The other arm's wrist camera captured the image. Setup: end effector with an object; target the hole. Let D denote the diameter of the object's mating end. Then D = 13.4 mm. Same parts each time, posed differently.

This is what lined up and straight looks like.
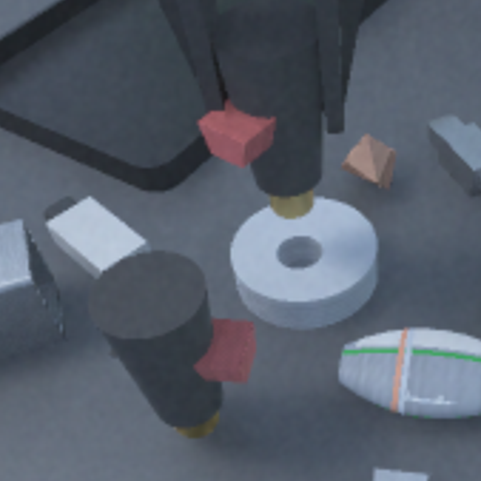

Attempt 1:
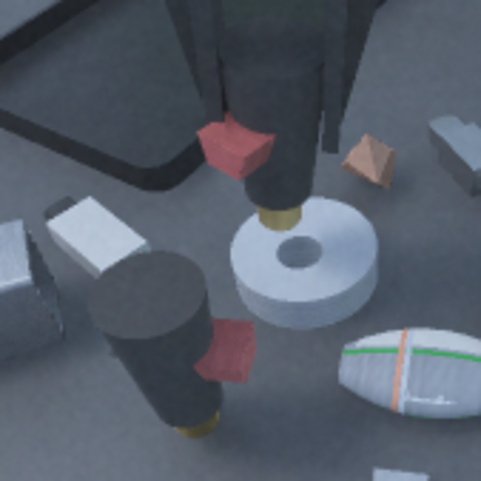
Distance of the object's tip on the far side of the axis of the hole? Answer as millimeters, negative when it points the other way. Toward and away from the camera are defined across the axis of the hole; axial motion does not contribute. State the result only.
1
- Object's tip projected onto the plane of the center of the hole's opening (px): (285, 252)
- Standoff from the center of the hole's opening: 15 mm

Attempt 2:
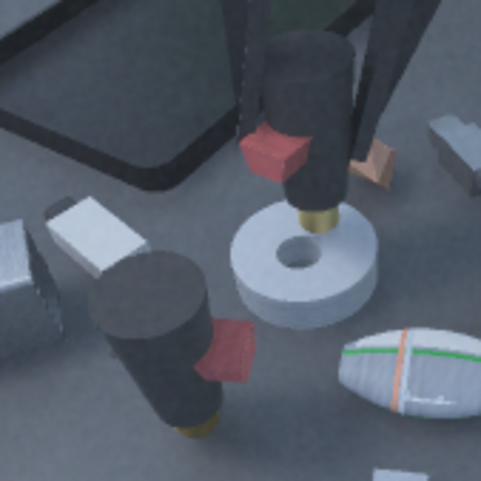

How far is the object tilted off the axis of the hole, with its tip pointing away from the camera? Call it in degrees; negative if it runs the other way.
-3.5

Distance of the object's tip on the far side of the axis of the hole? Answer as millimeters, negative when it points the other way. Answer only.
8
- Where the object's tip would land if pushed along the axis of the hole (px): (320, 232)
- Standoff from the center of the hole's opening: 5 mm

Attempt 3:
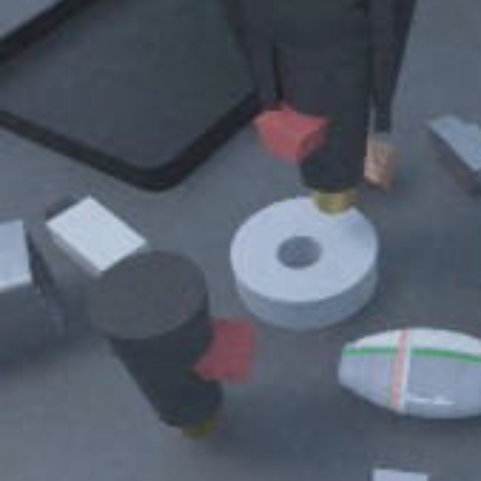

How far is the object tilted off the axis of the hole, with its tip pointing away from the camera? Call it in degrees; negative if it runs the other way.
-0.9

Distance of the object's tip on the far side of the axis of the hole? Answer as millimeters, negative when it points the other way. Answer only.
9
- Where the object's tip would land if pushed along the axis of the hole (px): (336, 228)
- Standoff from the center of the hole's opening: 11 mm

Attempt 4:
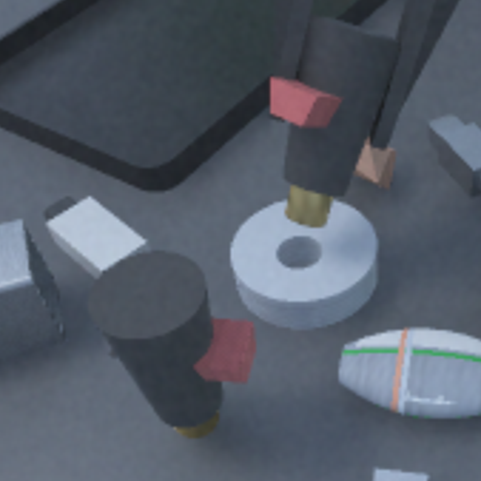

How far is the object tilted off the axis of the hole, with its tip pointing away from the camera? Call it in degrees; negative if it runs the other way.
-24.2

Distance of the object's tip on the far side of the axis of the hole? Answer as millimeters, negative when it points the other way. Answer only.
-1
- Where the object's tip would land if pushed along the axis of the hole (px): (309, 252)
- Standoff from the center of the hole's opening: 14 mm

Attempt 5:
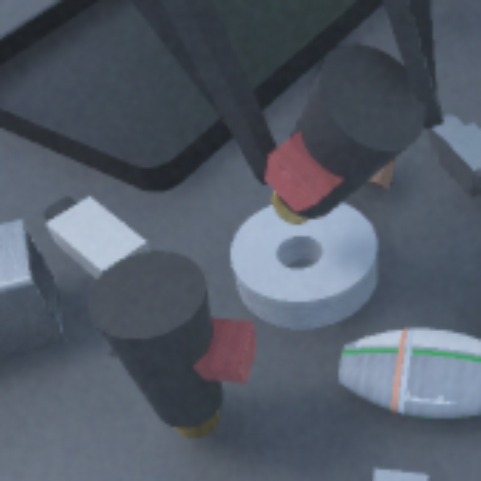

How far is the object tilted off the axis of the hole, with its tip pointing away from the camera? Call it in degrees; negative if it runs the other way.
23.7

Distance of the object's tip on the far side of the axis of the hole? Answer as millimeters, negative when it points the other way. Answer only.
-1
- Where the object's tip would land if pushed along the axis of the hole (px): (299, 253)
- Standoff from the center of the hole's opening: 20 mm

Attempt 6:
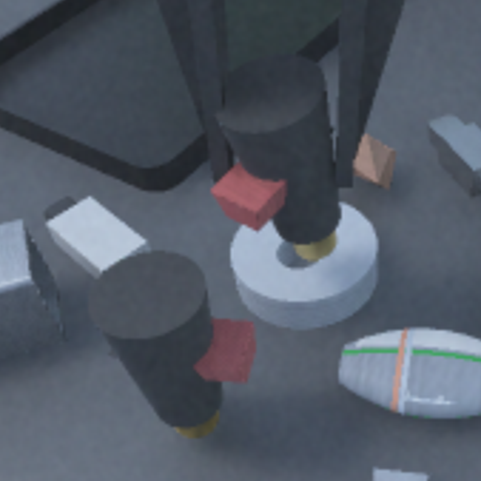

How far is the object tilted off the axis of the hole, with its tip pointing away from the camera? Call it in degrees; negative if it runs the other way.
4.2

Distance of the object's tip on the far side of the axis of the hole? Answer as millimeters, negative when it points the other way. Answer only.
-10
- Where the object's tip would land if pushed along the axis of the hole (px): (319, 271)
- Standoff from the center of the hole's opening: 12 mm

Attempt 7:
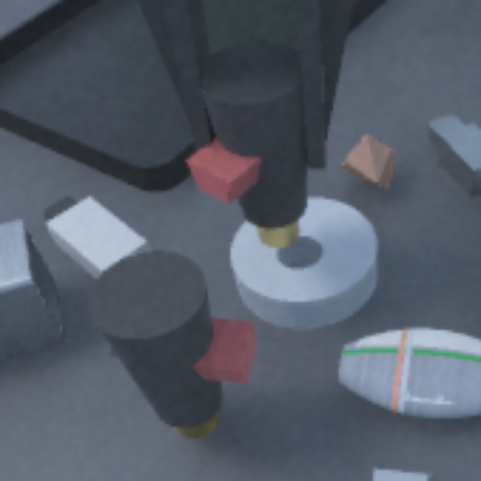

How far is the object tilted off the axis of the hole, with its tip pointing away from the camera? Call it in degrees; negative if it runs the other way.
0.0

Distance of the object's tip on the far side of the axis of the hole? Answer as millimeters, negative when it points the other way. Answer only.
1
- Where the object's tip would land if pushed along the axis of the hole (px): (282, 252)
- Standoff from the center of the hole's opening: 8 mm
